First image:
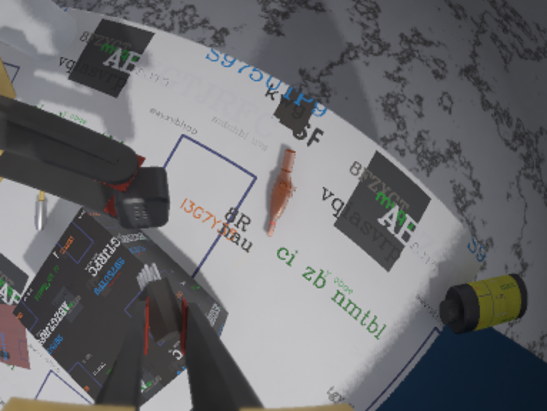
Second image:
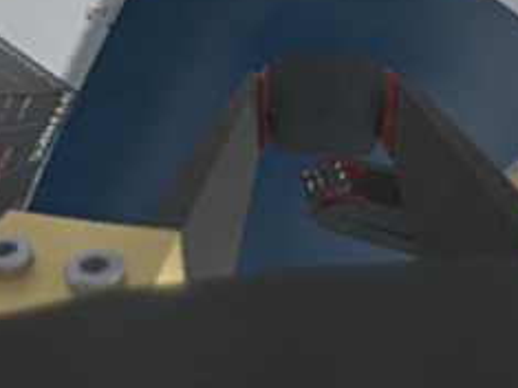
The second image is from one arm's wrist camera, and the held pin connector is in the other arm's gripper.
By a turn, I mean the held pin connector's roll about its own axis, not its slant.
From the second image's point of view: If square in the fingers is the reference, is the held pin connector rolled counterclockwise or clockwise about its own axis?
counterclockwise
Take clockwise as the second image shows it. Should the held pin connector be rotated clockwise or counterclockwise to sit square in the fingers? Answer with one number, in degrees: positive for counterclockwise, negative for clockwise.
-20
